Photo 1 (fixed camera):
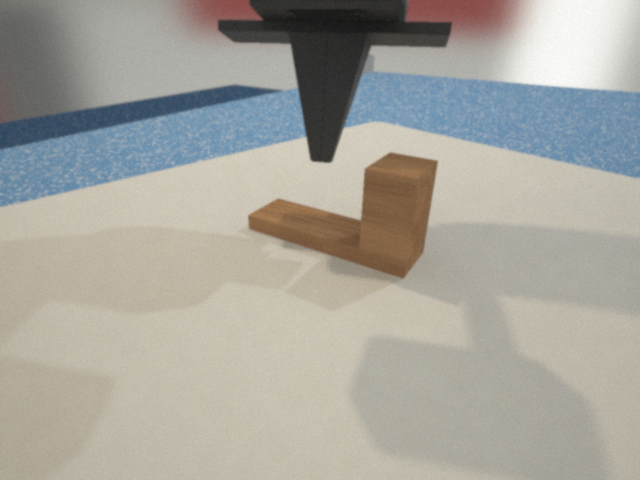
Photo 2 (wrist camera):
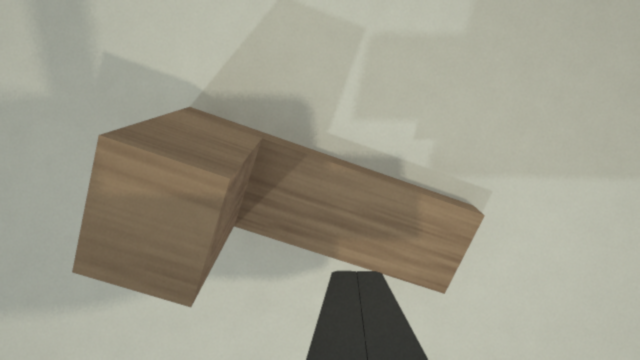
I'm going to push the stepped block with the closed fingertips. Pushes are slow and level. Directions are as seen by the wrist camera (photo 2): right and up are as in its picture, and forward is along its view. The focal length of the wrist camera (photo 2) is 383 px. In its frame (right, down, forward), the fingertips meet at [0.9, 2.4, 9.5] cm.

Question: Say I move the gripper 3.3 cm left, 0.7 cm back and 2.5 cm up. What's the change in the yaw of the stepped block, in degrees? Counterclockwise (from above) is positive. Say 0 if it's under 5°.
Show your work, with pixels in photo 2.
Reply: The push goes from [355, 276] to [212, 177].
In photo 2, it goes mostly left.
The center of mass is at [256, 198]. Projected to the push's height, it's at [237, 237].
The push's line passes above the center of mass.
Pushing left, above the center of mass, turns it counterclockwise.
Answer: 6
